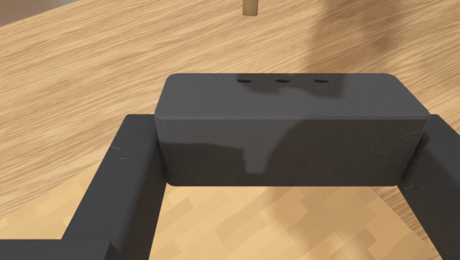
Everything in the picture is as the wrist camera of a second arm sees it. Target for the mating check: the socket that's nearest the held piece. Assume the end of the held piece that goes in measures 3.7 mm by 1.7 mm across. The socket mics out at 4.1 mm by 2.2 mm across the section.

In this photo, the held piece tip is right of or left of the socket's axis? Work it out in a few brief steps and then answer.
Leading end at [249, 15], socket at [244, 80]
Gap along the axis ≈ 17.1 mm
Pushed straight in, it lands at [247, 79]
Its miss has a component of 2.8 px right
Scale that way ≈ 3.69 px/mm
Offset = 2.8 / 3.69 = 0.8 mm
So: right

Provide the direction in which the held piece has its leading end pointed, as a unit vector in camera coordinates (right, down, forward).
[0.00, 0.80, 0.60]

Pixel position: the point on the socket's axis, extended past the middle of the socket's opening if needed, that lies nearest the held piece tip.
[246, 16]
